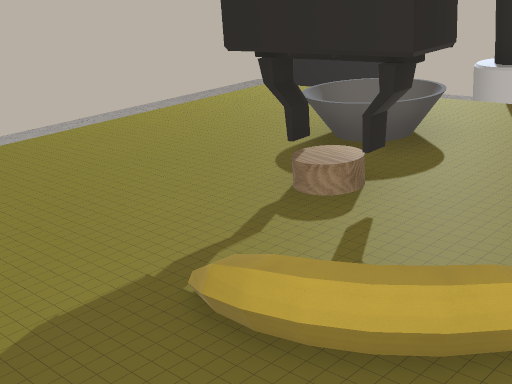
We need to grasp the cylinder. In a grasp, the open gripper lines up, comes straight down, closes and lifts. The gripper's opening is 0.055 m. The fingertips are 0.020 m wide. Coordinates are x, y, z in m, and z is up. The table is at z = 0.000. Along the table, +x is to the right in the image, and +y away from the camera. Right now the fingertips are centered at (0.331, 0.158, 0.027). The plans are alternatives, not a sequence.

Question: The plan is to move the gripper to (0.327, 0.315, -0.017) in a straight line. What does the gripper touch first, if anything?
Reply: The cylinder

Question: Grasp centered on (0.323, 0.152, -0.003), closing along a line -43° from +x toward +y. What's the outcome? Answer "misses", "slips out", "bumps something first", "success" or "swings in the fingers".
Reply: bumps something first
